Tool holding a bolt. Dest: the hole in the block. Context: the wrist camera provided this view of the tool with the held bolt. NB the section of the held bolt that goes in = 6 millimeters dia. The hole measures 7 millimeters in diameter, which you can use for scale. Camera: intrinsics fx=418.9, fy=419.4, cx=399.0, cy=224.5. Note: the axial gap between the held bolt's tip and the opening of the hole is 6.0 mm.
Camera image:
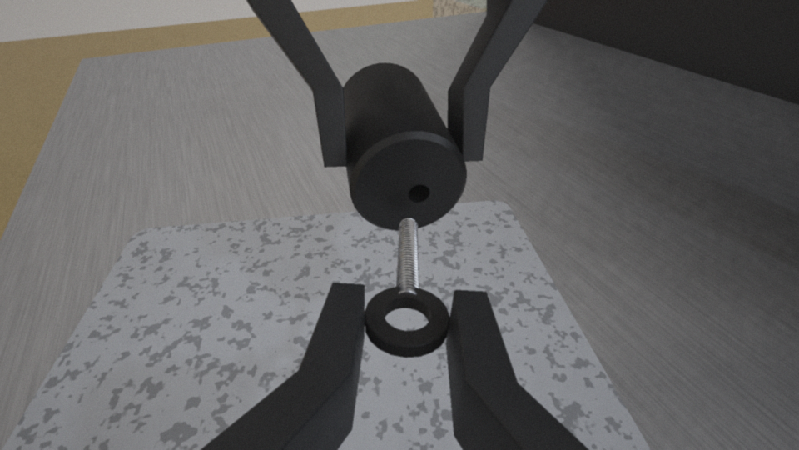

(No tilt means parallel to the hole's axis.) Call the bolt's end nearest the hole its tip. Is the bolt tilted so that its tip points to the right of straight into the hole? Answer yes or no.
yes
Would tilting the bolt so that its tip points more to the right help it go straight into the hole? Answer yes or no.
no
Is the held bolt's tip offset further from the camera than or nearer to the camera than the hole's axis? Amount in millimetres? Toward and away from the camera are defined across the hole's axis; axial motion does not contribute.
further, 6.2 mm
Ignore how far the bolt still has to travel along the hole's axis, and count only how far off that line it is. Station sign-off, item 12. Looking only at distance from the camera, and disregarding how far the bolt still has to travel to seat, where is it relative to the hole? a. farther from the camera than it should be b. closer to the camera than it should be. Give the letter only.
a
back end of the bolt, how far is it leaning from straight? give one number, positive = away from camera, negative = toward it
-11.5°
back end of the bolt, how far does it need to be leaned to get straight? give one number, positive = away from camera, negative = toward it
+11.5°
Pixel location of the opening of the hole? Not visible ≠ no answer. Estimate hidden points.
[419, 193]
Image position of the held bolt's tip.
[408, 225]
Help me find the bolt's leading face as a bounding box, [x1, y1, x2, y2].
[399, 217, 417, 233]
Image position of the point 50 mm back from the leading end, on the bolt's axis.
[406, 348]
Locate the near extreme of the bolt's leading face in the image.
[406, 217]
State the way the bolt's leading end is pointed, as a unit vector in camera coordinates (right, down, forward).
[0.03, -0.53, 0.85]
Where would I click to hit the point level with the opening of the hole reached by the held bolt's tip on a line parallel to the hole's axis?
[405, 213]
